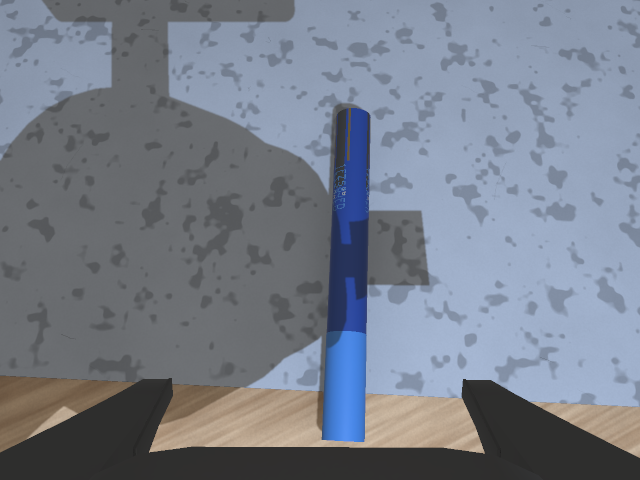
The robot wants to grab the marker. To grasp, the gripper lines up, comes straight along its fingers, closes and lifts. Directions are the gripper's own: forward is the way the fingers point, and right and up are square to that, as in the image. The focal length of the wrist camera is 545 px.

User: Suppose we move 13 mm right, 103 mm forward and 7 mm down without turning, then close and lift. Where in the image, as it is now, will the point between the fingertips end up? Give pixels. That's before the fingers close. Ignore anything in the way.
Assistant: [348, 270]

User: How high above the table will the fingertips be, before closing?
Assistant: 9 mm

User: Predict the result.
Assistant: It's held firmly, and lifts cleanly.
